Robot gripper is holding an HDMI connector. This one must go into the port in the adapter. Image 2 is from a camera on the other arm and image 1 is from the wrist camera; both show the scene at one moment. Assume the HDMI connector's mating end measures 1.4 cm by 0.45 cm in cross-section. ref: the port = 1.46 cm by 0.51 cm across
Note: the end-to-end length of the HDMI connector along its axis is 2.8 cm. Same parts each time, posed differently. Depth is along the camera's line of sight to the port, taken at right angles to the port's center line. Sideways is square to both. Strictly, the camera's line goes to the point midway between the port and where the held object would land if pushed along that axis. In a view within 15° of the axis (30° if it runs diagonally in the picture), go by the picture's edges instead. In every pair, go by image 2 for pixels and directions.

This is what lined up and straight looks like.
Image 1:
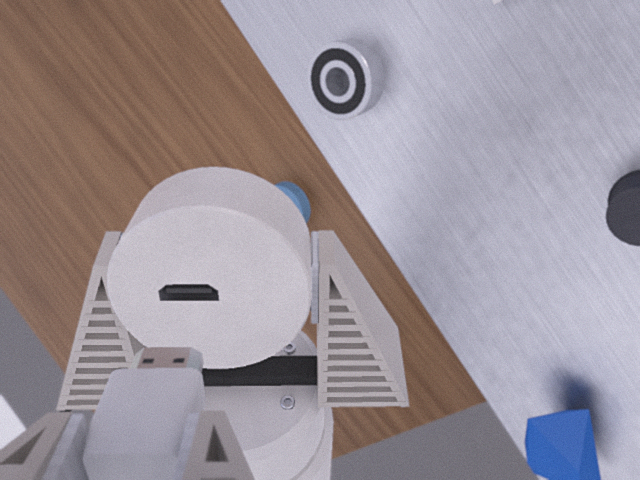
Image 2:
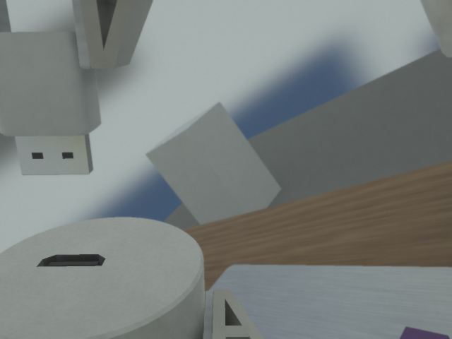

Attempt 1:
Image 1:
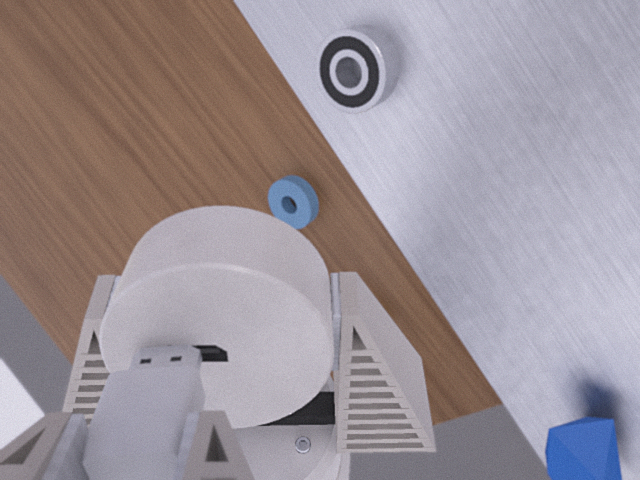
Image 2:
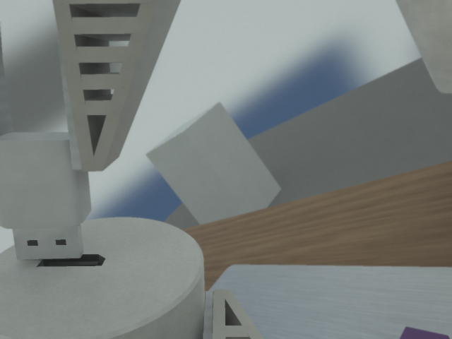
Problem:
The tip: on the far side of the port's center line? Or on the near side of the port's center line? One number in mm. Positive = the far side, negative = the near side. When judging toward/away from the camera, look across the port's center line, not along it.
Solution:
3.2
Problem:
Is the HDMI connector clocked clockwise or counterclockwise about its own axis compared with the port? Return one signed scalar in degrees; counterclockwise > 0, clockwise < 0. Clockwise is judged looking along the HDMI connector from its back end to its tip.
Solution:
4
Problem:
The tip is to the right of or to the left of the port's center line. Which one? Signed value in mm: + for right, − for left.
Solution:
-4.1
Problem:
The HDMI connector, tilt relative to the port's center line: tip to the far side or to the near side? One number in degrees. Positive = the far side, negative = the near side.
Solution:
-2
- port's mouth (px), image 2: x=73, y=260
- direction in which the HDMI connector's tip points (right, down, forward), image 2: [-0.01, 0.96, 0.27]
